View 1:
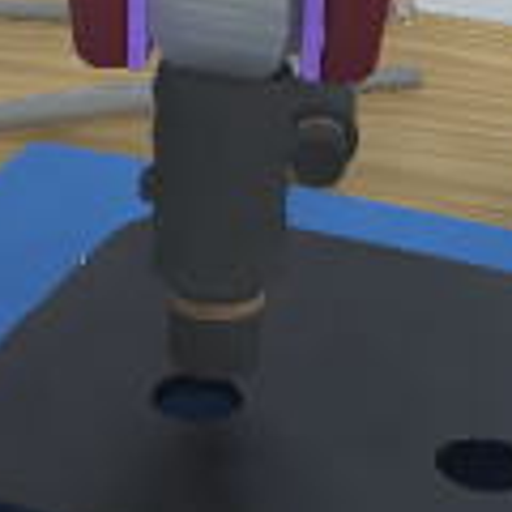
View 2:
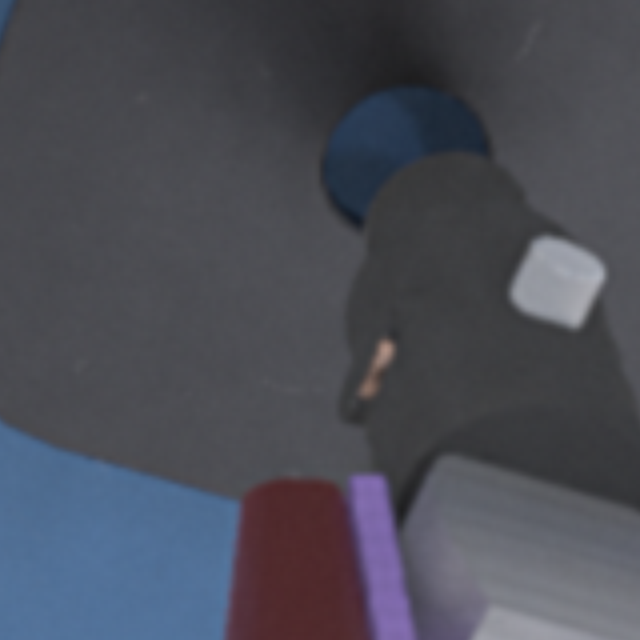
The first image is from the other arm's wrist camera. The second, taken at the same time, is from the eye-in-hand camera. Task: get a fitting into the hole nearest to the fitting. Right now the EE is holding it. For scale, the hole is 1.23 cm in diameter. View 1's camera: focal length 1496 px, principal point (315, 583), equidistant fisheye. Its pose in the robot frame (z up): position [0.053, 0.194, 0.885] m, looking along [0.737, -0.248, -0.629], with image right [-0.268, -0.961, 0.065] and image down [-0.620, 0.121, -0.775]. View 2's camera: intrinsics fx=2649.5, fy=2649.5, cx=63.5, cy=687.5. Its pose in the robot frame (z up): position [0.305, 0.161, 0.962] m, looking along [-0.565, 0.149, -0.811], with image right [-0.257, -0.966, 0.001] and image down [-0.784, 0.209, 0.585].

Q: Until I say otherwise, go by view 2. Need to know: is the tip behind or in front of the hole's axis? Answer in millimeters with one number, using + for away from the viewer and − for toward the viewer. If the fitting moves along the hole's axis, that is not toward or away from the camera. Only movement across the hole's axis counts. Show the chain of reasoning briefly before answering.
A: View 2: tip at (446, 226), hole at (406, 167)
View 1: tip at (214, 356), hole at (196, 395)
Let g be the gap along the axis, d the offset away from view 2's camera, and s the offset to the right in view 2
s ≈ 1.7 mm
In view 2 it looks 4.8 mm out along the axis: 0.43 g + 0.9 d - 0.01 s = 4.8
In view 1 it looks 5.1 mm out along the axis: 0.85 g - 0.51 d + 0.14 s = 5.1
Solving: g = 6.9 mm, d = 2.0 mm
Answer: 2.0
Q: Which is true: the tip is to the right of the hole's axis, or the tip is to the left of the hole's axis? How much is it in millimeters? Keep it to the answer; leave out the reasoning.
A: 1.7 mm right
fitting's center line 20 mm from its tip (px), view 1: (219, 216)
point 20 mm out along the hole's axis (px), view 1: (200, 260)
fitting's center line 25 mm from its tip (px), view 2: (492, 397)
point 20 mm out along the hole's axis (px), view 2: (438, 292)
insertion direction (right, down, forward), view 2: [0.00, -0.58, 0.81]
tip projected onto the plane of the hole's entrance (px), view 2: (435, 185)
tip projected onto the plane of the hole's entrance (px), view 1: (213, 401)
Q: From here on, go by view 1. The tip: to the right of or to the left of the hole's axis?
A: right
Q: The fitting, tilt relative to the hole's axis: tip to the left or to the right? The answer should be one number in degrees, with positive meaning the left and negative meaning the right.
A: 0
